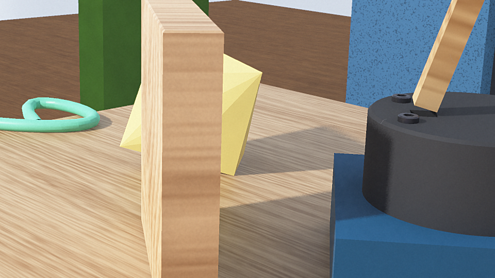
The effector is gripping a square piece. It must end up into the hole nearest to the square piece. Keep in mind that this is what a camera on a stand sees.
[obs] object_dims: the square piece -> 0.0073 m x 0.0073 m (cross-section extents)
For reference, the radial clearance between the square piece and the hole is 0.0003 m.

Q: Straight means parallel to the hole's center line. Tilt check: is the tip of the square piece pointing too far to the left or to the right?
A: left
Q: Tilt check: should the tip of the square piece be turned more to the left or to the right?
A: right
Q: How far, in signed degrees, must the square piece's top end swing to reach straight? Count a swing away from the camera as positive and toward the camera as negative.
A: +6°
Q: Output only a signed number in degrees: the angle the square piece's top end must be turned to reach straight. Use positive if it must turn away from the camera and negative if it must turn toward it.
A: 6
